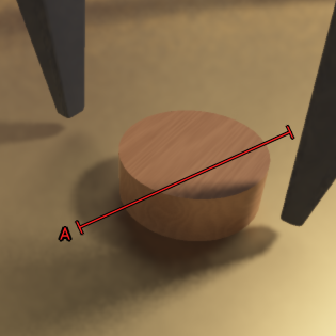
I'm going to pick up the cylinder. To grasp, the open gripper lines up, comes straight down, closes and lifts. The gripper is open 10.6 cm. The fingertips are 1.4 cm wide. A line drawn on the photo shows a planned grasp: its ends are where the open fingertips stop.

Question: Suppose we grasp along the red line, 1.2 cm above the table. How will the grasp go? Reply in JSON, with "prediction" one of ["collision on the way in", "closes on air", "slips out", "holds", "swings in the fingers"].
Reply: {"prediction": "holds"}
